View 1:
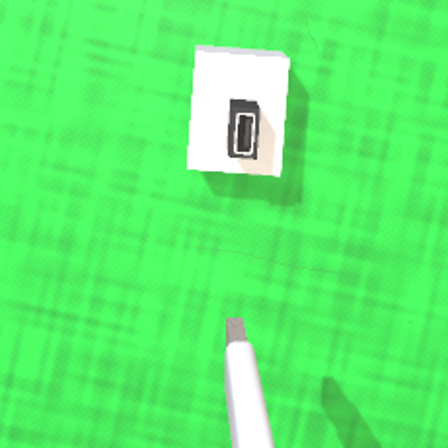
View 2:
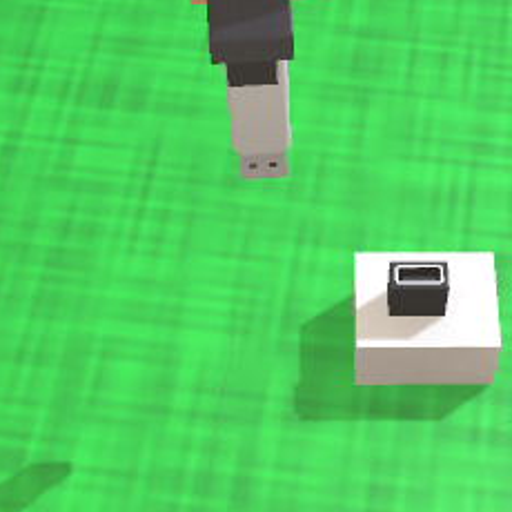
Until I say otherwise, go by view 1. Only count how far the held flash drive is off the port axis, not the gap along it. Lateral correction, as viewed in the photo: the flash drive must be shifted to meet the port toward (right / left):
Right

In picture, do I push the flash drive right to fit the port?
Yes

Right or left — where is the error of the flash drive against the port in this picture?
Left

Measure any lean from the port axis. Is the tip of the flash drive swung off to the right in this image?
No.

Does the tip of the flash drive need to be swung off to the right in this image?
Yes.

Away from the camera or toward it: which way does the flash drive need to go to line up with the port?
toward
